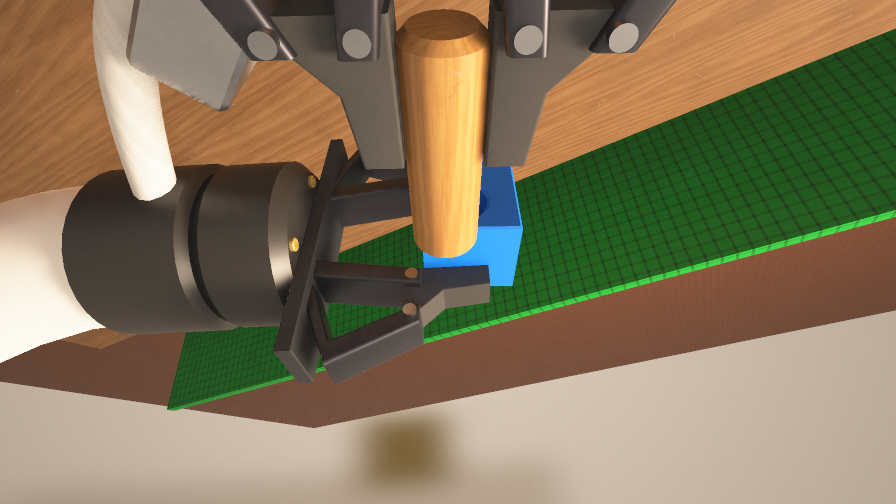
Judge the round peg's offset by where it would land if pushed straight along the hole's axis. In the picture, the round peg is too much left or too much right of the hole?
Too much left
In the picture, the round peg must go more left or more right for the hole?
More right
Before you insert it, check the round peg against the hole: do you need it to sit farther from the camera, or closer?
Farther
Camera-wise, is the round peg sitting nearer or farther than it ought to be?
nearer
